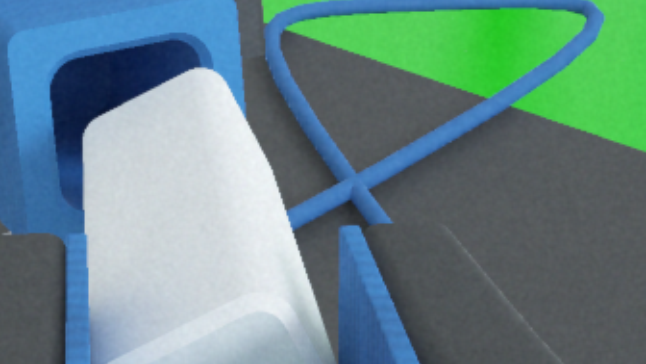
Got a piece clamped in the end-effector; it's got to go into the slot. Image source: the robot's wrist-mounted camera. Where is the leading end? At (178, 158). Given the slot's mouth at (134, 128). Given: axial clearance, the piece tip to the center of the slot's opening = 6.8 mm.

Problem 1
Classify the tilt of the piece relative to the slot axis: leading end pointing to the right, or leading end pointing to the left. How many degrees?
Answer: right, 18°
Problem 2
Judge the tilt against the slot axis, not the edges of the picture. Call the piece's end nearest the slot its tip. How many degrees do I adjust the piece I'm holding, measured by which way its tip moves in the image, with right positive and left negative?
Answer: -18°
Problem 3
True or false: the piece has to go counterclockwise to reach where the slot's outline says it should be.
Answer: False.
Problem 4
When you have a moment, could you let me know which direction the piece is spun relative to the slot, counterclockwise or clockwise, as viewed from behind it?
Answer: Counterclockwise
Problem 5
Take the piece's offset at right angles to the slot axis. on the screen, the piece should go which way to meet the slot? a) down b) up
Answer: b
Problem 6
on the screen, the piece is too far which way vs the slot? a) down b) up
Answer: a
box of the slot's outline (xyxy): [49, 36, 215, 220]
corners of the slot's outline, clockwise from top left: (49, 65), (201, 36), (215, 187), (66, 220)
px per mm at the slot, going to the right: 9.0
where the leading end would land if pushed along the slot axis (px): (154, 140)
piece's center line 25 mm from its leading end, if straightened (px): (279, 235)
